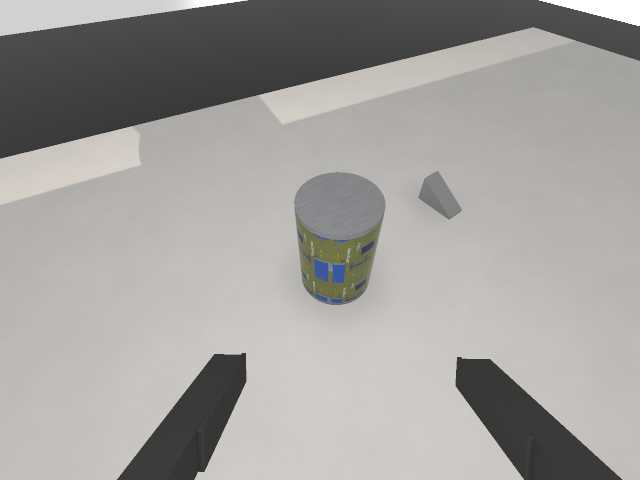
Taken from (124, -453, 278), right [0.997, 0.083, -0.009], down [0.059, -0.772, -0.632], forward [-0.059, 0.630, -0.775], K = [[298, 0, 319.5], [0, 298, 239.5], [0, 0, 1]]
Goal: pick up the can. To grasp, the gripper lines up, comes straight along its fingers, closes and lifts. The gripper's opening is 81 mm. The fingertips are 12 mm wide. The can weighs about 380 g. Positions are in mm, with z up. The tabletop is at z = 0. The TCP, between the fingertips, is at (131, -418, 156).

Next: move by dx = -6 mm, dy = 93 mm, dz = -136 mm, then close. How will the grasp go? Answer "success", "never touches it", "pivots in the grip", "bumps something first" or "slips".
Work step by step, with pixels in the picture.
Open fingertips: (292, 307) and (379, 309)
Their height above the table: 21 mm
Way in: clear.
Between the pads: nothing. They close 14 mm short of it.
Answer: never touches it
